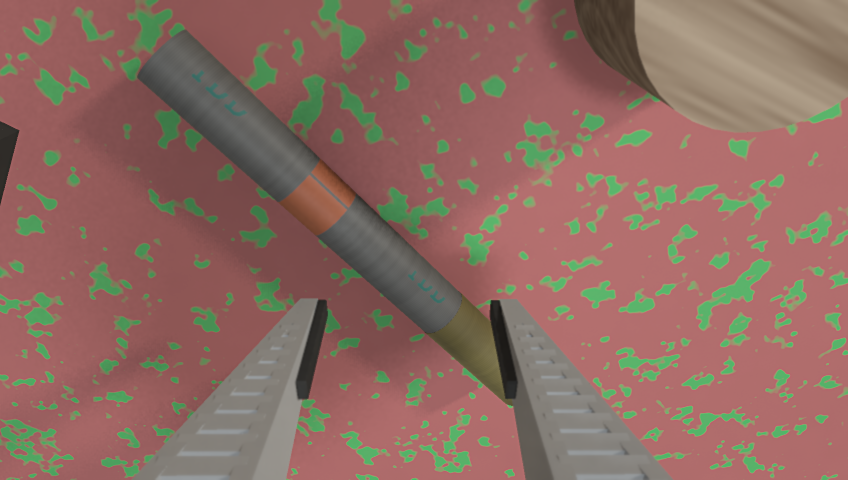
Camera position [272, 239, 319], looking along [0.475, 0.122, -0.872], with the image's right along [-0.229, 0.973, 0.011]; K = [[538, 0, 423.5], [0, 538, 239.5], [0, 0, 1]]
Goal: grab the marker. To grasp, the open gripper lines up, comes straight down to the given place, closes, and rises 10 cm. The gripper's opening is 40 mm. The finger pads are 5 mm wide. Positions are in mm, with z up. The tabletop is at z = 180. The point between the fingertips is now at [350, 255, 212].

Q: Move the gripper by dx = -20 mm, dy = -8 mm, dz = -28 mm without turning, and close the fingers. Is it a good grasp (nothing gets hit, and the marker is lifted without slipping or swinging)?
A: No

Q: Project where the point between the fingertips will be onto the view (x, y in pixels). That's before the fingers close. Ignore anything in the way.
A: [396, 181]
